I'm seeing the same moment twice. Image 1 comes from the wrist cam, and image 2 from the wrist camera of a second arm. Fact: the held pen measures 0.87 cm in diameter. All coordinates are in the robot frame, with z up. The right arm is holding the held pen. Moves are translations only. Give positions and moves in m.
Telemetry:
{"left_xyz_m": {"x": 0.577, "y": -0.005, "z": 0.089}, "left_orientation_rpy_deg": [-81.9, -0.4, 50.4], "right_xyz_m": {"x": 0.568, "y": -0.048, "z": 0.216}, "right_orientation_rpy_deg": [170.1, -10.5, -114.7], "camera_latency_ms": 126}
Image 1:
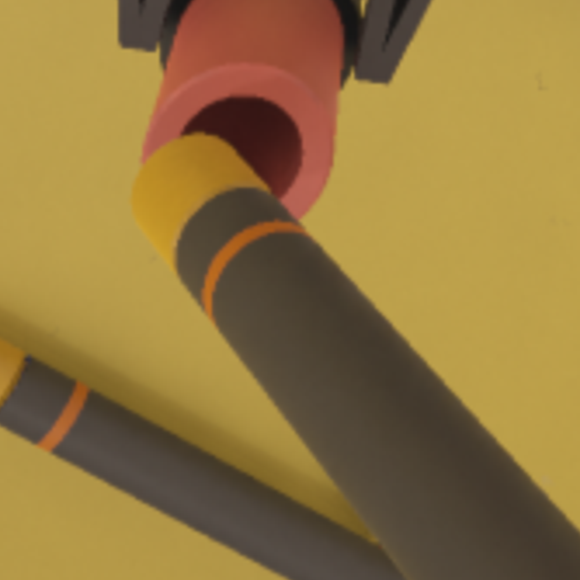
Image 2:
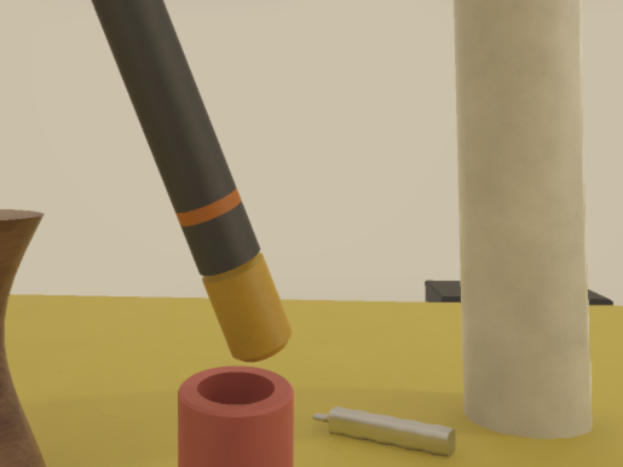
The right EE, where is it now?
{"x": 0.568, "y": -0.048, "z": 0.216}

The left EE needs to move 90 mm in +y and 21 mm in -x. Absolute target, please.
{"x": 0.556, "y": 0.085, "z": 0.089}
